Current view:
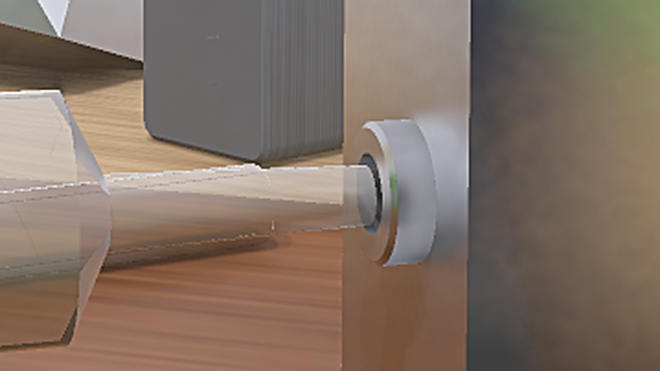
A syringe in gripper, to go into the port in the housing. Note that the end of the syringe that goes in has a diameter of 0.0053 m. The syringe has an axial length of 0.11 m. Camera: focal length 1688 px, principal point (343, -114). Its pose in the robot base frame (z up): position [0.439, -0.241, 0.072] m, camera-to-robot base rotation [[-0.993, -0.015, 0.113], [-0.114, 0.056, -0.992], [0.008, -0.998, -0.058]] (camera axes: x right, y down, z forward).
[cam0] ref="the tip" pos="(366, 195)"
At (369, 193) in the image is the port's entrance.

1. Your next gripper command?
It's lined up and straight, so push it straight in.

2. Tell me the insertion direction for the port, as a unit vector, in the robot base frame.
[-0.91, -0.41, 0.00]

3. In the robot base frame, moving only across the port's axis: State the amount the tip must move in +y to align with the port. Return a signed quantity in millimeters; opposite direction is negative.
0.0

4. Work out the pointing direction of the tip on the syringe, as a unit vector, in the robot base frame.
[-0.91, -0.41, 0.00]

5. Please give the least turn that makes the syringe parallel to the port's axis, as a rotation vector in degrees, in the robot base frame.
[0, 0, 0]
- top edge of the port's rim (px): (366, 153)
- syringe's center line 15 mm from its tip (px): (161, 209)
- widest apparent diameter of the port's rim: 82 px
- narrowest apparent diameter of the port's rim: 25 px
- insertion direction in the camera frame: [0.95, -0.01, 0.31]

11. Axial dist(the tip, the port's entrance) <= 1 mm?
yes
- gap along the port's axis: 0.2 mm
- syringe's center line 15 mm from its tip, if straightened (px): (161, 209)
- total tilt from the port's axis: 0°
